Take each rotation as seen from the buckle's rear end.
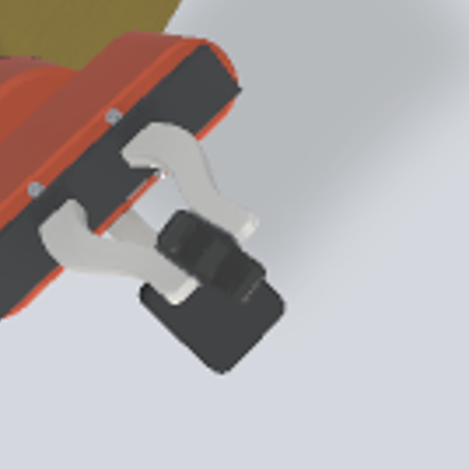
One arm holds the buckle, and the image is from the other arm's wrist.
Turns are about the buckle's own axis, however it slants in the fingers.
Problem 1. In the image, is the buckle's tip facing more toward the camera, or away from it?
Toward
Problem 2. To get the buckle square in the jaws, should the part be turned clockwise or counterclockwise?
Counterclockwise
